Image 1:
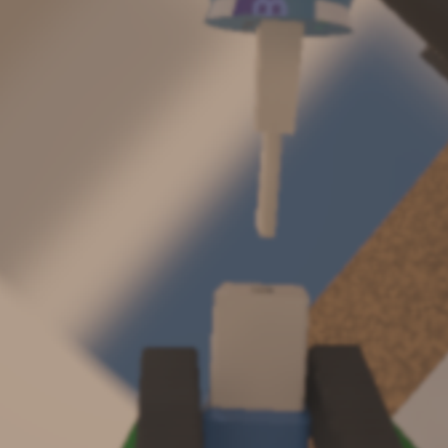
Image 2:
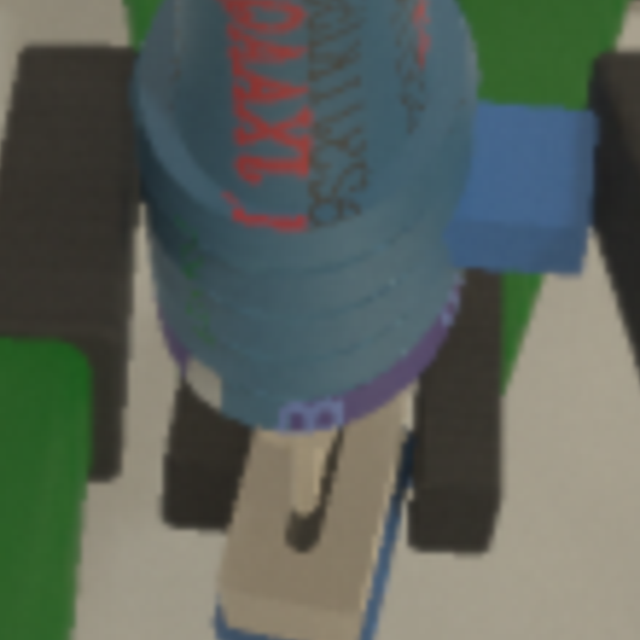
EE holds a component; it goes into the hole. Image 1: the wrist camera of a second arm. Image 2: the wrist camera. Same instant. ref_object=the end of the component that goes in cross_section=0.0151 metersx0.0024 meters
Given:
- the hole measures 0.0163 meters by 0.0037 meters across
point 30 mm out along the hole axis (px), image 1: (269, 117)
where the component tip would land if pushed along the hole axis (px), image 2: (315, 481)
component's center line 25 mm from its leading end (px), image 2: (311, 326)
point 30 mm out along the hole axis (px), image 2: (313, 381)

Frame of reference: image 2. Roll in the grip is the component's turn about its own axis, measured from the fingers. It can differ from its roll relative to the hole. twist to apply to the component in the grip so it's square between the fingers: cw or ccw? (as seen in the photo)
ccw

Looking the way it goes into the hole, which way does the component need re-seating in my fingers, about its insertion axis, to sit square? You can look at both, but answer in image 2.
Counterclockwise
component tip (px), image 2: (314, 451)
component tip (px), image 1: (265, 230)
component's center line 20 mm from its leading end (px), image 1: (273, 115)
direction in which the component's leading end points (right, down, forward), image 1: [-0.06, 1.00, 0.08]

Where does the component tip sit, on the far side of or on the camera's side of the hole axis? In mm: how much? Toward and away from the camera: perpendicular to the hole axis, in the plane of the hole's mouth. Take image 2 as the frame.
camera's side, 0.1 mm
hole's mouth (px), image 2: (315, 480)
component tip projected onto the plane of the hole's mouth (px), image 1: (262, 289)
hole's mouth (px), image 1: (262, 289)

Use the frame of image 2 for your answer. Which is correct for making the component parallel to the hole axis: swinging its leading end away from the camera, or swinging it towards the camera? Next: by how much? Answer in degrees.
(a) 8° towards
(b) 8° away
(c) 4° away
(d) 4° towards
b

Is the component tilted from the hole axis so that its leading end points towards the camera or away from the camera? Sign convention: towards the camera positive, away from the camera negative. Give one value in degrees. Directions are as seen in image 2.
8

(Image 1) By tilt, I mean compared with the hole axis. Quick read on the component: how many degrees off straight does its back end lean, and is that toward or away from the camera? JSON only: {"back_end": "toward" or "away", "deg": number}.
{"back_end": "toward", "deg": 8}

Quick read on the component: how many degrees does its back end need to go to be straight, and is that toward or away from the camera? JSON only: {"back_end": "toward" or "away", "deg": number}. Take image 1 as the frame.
{"back_end": "away", "deg": 8}

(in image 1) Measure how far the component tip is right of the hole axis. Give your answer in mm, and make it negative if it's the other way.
0.0
